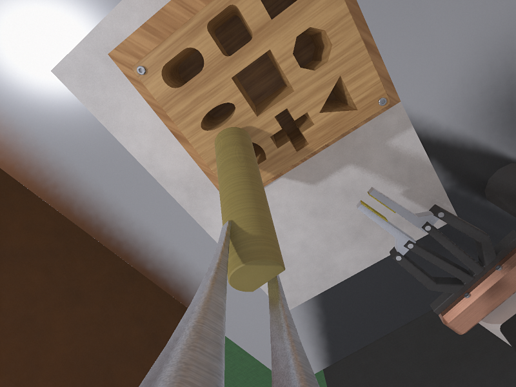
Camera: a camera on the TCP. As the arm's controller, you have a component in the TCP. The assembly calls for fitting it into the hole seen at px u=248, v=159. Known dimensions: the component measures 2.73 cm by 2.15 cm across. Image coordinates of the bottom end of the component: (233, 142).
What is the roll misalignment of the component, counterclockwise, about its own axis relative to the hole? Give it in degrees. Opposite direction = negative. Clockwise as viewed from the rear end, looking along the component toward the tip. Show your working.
Across its tip, its midline runs from (222, 154) to (244, 130)
Matched to the hole, that would run from (219, 151) to (247, 133)
So it's rolled about 14° counterclockwise
Answer: 14
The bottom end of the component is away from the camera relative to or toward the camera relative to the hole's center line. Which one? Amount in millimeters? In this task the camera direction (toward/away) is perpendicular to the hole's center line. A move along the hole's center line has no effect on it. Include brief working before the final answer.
Tip at (233, 142), hole at (248, 159)
Gap along the axis ≈ 6.0 mm
Pushed straight in, it lands at (233, 140)
Its miss has a component of 17.5 px toward the camera
Scale that way ≈ 1.26 px/mm
Offset = 17.5 / 1.26 = 13.9 mm
Answer: Toward, 13.9 mm
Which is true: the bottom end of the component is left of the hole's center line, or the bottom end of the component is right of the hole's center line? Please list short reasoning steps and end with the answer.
Tip at (233, 142), hole at (248, 159)
Gap along the axis ≈ 6.0 mm
Pushed straight in, it lands at (233, 140)
Its miss has a component of 16.2 px left
Scale that way ≈ 1.31 px/mm
Offset = 16.2 / 1.31 = 12.4 mm
Answer: Left
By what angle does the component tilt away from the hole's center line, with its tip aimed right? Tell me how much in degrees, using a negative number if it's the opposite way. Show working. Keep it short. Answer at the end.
Tip at (233, 142)
50 mm back along its center line: (241, 188)
If it were straight, that would be at (229, 165)
The difference has a component of 13.1 px right
At about 1.67 px/mm, that's 13.1 / 1.67 = 7.8 mm
Its rear end leans asin(7.8 / 50) = 9° that way, so its tip points left
Answer: -9
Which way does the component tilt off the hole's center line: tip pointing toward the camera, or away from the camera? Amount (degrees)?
Toward, 18°
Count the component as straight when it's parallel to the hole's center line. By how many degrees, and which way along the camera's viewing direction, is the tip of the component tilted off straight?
18° toward the camera
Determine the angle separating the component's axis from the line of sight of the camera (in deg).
34°
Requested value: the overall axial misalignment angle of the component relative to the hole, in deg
20°
